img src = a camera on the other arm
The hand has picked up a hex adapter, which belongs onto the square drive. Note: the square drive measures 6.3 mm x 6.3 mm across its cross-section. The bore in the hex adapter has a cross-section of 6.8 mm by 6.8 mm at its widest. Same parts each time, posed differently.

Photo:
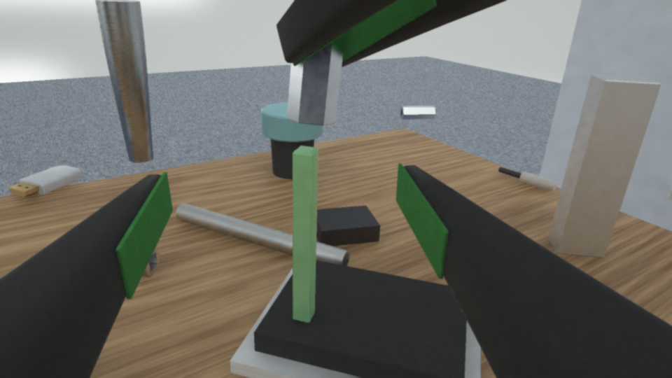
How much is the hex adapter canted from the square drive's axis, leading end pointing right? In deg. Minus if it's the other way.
-5
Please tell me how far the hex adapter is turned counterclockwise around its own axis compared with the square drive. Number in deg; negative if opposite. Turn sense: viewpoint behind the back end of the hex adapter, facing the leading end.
-12

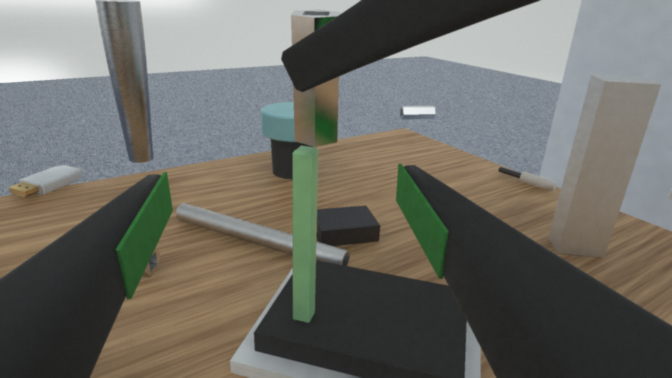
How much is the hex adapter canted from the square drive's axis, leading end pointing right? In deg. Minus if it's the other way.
1
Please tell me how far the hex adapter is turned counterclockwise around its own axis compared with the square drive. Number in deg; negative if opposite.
14

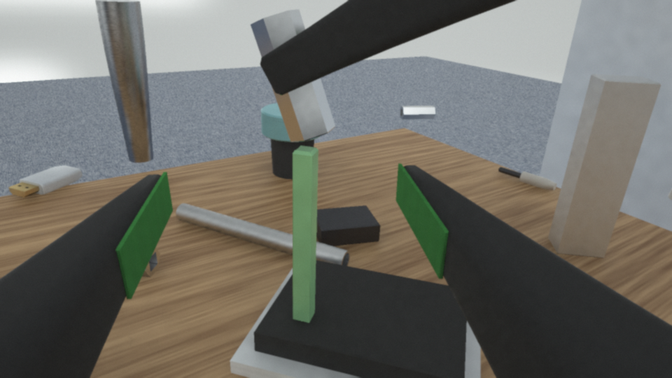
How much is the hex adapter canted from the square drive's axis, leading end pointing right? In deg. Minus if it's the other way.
19
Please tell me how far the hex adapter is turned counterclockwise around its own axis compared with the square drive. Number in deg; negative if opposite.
-2

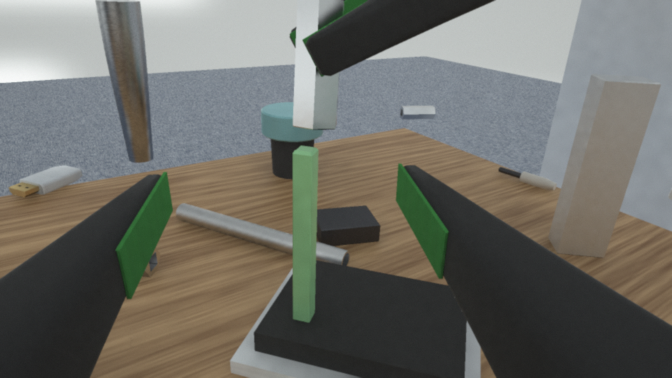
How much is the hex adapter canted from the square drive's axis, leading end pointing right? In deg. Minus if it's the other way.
-2
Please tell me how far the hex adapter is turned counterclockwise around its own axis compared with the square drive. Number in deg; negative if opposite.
13

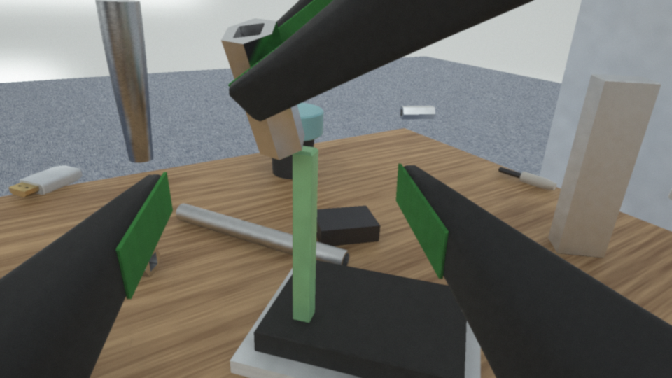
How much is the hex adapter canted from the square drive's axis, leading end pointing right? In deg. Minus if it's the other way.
12
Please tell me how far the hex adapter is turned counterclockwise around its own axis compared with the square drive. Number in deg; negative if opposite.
12

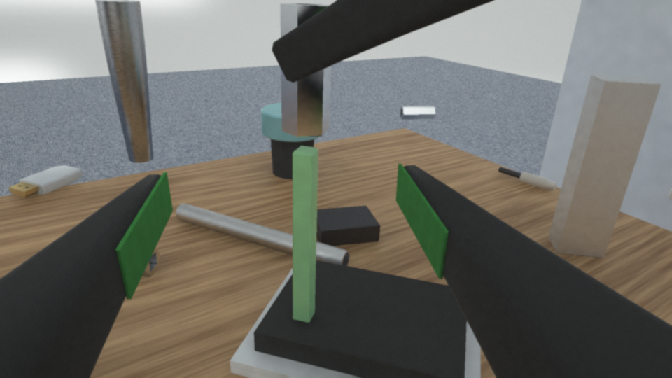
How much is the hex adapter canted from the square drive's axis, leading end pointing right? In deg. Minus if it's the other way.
0
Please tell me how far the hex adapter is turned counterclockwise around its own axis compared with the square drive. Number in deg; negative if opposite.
0

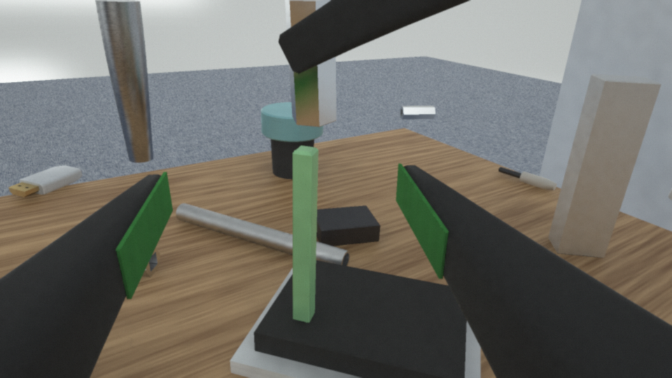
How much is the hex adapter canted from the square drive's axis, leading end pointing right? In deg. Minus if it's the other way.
3
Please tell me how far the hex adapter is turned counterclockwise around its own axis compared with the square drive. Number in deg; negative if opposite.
-29

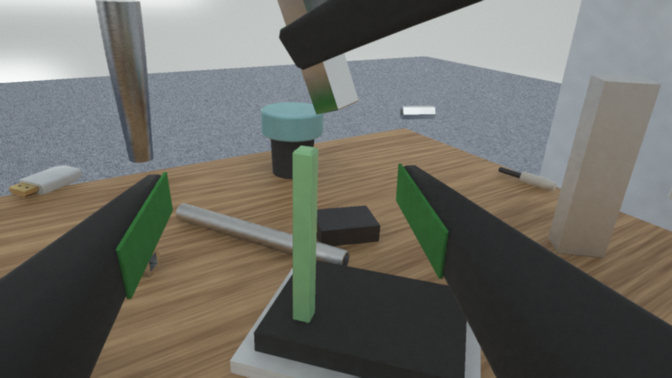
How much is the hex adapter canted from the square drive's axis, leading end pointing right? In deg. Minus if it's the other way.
20
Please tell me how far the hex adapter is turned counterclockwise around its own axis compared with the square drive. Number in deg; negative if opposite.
21
